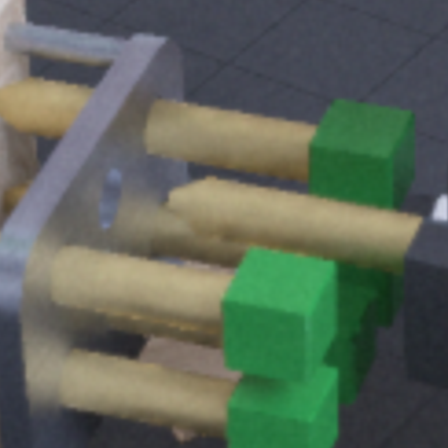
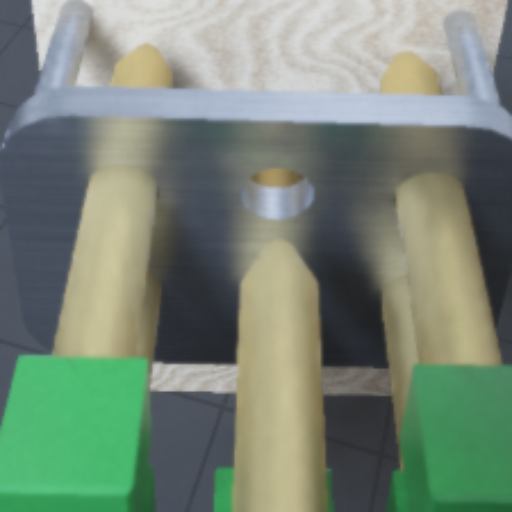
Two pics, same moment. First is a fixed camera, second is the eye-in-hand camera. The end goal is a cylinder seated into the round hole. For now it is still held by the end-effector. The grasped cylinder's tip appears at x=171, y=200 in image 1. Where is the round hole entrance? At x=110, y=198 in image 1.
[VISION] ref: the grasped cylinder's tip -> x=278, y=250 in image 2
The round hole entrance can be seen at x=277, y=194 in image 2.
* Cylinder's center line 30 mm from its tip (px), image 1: x=360, y=235
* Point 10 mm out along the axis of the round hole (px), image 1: x=171, y=209
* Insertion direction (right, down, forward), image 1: [-0.93, -0.19, 0.31]
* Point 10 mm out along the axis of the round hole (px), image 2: x=277, y=258
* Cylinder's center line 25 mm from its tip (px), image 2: x=280, y=461
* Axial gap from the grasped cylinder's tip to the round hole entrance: 10 mm
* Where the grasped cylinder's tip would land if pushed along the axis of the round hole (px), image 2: x=278, y=185
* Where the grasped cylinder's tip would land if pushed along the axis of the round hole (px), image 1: x=110, y=189
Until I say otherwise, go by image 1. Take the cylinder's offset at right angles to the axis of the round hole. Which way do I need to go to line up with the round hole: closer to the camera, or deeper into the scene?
Deeper into the scene.
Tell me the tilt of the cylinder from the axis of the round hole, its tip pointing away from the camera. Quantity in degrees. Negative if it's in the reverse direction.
-0.3
